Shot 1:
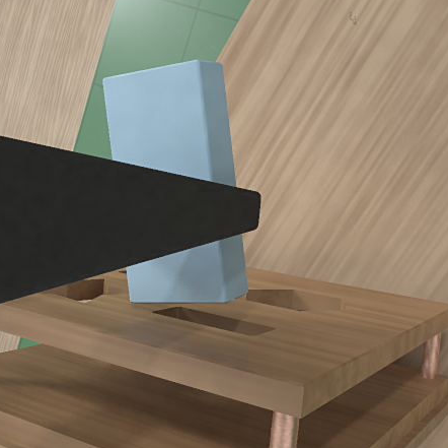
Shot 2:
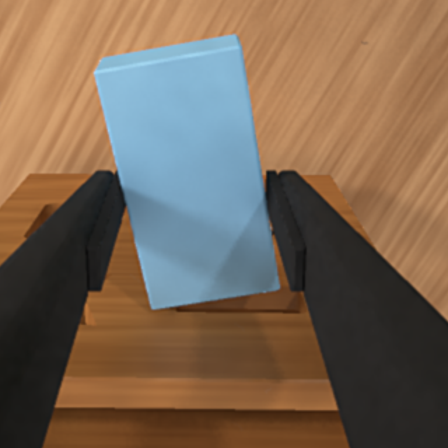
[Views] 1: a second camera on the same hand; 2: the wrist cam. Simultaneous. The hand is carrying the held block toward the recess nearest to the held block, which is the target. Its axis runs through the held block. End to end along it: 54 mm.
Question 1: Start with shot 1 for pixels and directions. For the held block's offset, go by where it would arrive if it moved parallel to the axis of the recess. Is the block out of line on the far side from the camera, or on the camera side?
On the far side from the camera, 0.8 mm.

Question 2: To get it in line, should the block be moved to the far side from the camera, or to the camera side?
To the camera side, 0.8 mm.

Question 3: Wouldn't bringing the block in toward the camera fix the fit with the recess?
Yes

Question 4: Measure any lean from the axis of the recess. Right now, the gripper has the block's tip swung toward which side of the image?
Right

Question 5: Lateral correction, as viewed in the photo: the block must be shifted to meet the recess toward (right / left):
Right

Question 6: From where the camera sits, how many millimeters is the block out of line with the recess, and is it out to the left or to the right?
6.1 mm, to the left
